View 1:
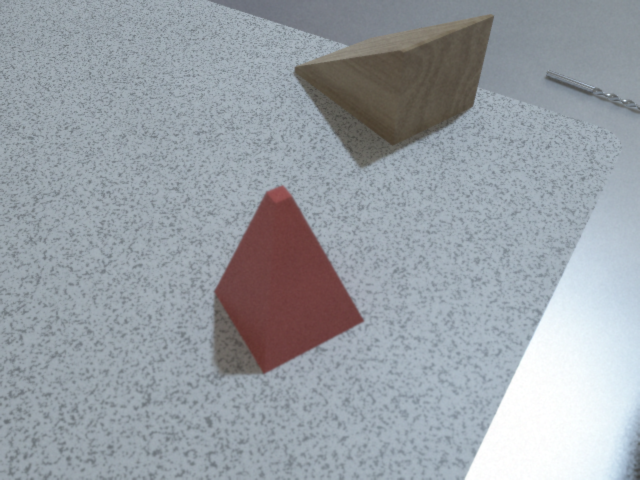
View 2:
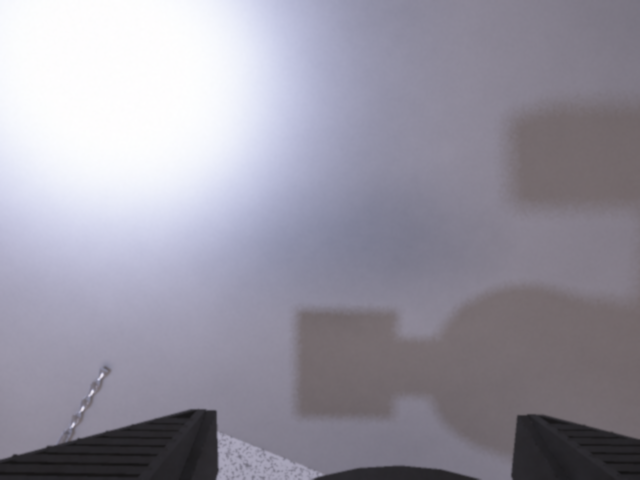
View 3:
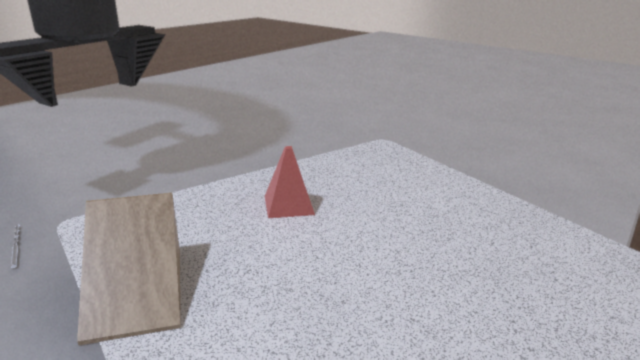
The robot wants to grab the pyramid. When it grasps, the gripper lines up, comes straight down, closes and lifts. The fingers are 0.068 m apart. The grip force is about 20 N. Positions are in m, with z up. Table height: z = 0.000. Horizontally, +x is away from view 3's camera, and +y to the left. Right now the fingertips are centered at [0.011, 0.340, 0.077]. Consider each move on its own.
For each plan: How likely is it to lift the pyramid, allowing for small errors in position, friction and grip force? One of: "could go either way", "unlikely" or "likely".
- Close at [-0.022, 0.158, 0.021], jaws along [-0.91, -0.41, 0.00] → could go either way
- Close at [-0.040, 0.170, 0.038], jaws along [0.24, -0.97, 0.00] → likely
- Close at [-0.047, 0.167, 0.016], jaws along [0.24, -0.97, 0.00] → likely
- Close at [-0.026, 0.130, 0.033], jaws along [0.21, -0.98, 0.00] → unlikely
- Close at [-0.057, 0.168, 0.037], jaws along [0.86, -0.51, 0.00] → unlikely
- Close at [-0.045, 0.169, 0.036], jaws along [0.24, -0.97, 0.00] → likely
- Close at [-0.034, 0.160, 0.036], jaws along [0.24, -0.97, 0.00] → likely
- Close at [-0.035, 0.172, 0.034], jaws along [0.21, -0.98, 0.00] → likely
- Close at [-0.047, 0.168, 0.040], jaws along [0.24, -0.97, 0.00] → likely
